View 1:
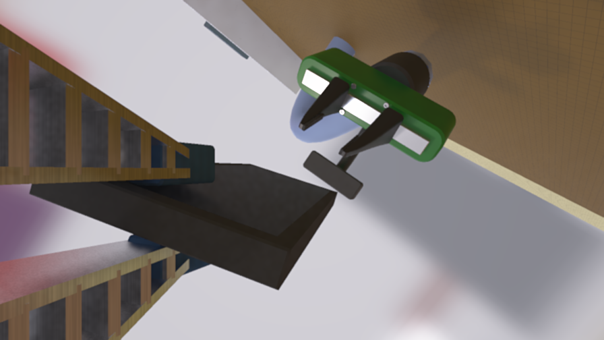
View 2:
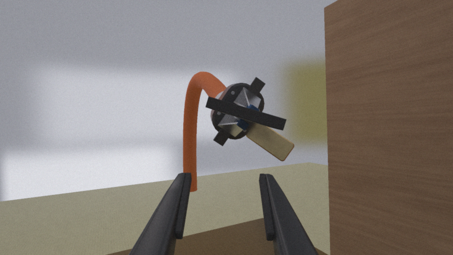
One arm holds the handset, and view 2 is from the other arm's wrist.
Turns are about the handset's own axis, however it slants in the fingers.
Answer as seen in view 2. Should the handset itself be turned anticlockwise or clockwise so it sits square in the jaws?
clockwise

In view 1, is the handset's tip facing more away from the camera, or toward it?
away

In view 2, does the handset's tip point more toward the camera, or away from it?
toward
